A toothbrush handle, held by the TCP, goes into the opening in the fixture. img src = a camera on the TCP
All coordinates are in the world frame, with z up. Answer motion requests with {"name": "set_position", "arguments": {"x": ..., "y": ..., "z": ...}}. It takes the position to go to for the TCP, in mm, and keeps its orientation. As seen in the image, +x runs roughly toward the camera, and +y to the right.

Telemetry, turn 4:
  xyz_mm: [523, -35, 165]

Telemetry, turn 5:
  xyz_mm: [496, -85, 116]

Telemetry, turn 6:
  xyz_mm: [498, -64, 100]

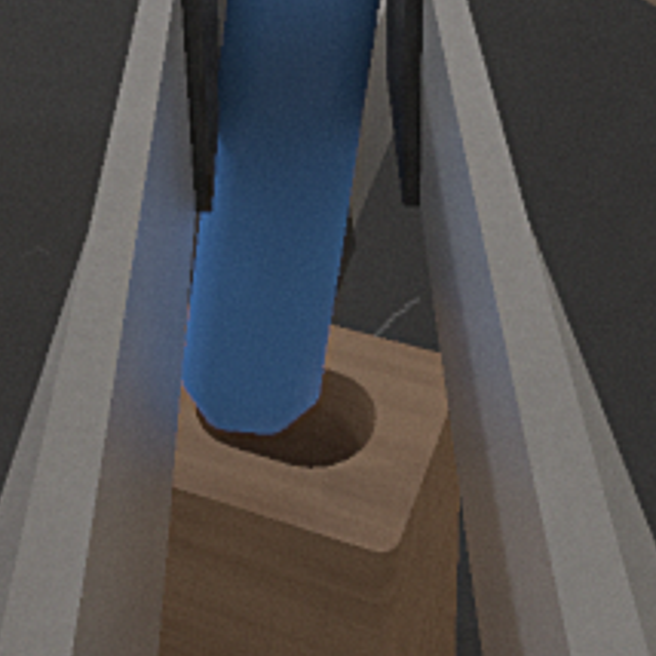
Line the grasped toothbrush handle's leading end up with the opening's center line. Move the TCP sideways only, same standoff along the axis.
{"name": "set_position", "arguments": {"x": 491, "y": -60, "z": 100}}
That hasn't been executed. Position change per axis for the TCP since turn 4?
[-25, -29, -65]
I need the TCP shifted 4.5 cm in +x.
{"name": "set_position", "arguments": {"x": 543, "y": -64, "z": 100}}
